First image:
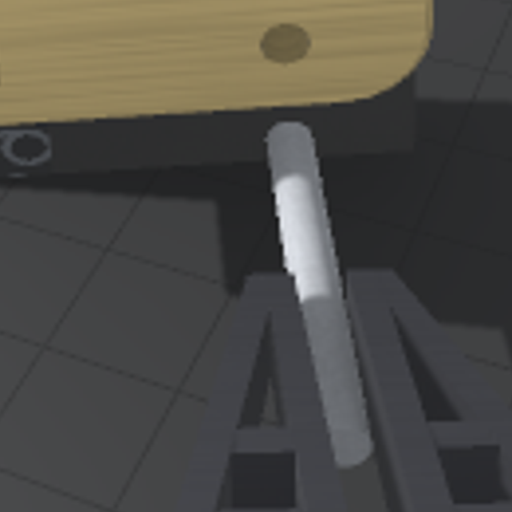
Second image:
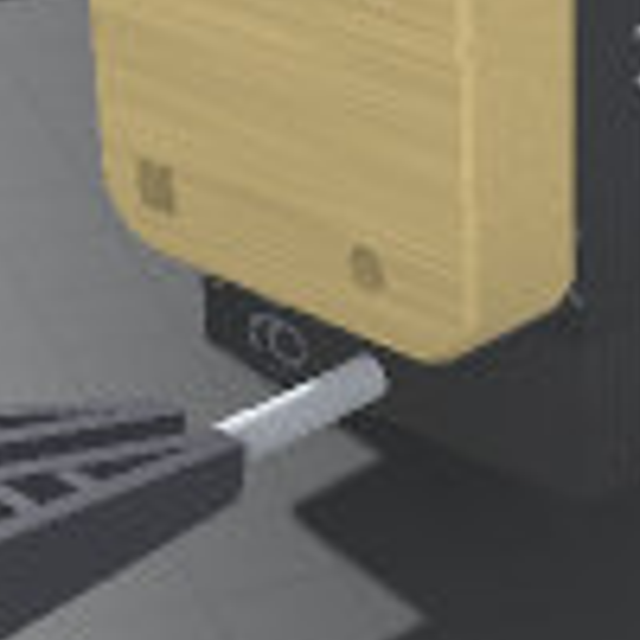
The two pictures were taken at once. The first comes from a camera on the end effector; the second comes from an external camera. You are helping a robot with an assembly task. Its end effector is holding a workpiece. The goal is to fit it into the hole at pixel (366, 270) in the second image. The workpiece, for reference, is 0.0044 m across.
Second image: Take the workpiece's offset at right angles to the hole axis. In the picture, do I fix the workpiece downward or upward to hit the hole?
Fix it upward in the picture.
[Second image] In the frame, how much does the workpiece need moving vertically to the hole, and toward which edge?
9.4 mm, toward the top edge
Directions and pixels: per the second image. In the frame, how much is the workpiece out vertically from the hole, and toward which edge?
9.4 mm, toward the bottom edge
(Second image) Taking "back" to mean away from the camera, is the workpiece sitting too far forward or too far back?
too far back
